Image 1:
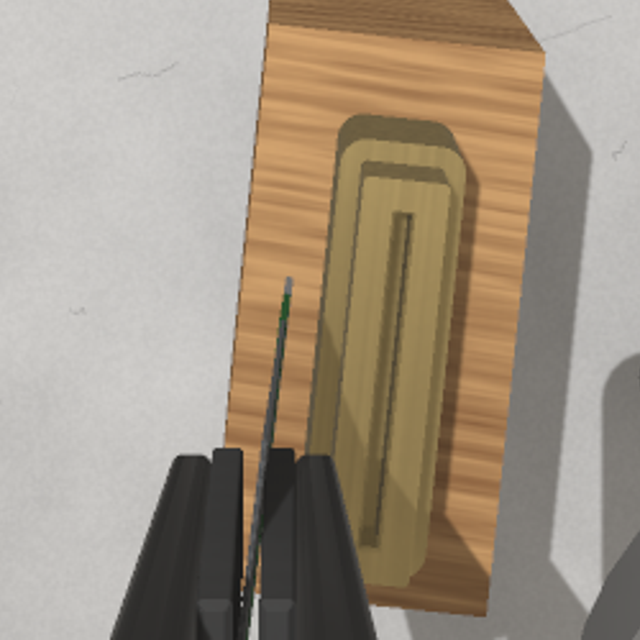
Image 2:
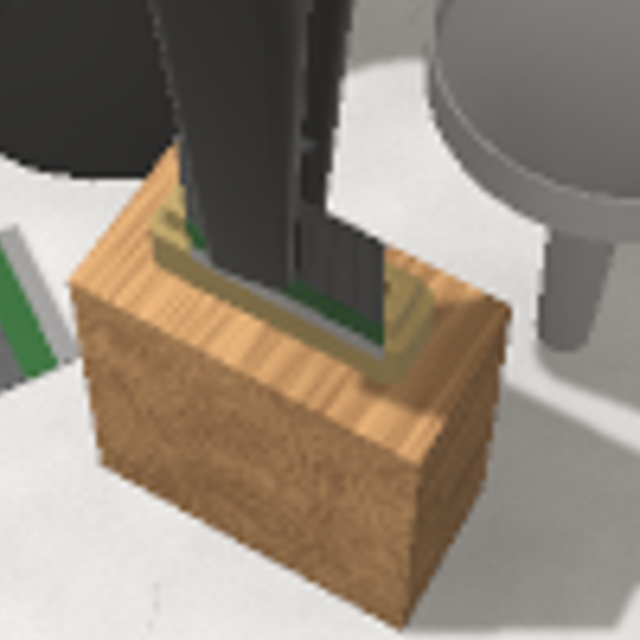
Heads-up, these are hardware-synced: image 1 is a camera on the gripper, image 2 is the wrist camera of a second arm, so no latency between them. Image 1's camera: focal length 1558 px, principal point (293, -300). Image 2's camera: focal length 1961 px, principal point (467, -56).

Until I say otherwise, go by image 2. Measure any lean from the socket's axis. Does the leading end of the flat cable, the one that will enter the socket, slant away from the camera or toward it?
away
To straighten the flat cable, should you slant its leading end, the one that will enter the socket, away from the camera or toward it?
toward
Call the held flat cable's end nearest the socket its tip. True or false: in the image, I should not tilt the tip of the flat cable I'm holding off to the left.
False
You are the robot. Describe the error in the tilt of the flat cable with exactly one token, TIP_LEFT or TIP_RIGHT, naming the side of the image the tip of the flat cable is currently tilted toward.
TIP_RIGHT
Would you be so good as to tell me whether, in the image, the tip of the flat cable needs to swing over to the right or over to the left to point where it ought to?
It needs to swing 2° over to the left.
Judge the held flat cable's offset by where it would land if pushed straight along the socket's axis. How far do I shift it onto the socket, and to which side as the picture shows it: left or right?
0.7 mm to the right
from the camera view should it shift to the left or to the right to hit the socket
to the right
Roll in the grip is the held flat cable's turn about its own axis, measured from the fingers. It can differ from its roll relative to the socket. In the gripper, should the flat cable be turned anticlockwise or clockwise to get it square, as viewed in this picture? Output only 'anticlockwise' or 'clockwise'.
anticlockwise
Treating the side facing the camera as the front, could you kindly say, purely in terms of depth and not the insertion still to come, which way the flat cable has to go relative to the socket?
Toward the back
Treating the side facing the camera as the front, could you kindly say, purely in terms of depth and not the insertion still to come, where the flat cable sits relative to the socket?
In front of it
